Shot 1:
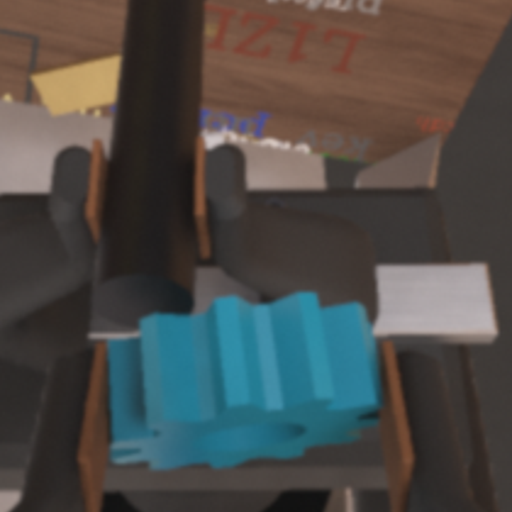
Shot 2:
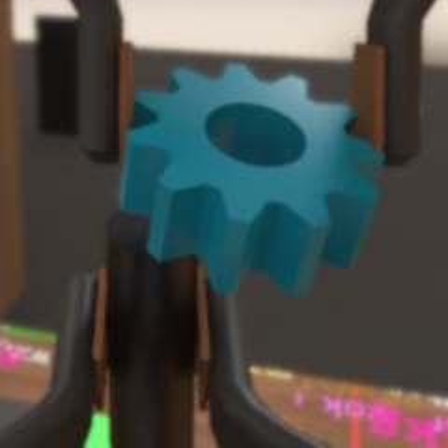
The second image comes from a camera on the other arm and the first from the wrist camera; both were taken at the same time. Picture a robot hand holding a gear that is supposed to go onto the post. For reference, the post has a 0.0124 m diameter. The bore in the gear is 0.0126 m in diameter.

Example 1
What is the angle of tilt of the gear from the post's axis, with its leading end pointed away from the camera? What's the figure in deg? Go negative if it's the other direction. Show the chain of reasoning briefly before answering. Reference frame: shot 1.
If it were straight, the gear would be seen about 62° from end-on
It's seen about 74° from end-on
Its tail end leans 74 - 62 = 12° away from the camera, so its leading end points toward the camera
So: -12
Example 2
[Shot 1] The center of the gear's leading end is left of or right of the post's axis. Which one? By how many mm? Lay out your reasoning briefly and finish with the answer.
Leading end at [237, 340], post at [143, 302]
Gap along the axis ≈ 4.6 mm
Pushed straight on, it lands at [237, 304]
Its miss has a component of 94.7 px right
Scale that way ≈ 8.39 px/mm
Offset = 94.7 / 8.39 = 11.3 mm
So: right, 11.3 mm
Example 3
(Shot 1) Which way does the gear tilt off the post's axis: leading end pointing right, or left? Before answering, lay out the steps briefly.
Leading end at [237, 340]
10 mm back along its center line: [249, 431]
If it were straight, that would be at [238, 425]
The difference has a component of 12.3 px right
At about 9.15 px/mm, that's 12.3 / 9.15 = 1.3 mm
Its tail end leans asin(1.3 / 10) = 7° that way, so its leading end points left
So: left
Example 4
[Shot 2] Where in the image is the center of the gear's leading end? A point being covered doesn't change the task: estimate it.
[239, 199]
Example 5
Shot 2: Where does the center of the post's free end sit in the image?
[152, 227]
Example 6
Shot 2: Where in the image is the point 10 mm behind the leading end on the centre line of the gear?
[254, 137]
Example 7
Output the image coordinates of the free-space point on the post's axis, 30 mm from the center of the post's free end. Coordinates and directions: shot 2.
[152, 6]
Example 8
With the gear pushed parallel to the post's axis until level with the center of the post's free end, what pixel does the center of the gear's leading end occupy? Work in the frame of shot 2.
[238, 230]
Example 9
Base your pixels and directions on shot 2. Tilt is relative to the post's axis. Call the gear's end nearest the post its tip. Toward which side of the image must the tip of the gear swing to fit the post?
Right
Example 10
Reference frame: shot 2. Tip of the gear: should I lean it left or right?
Right.
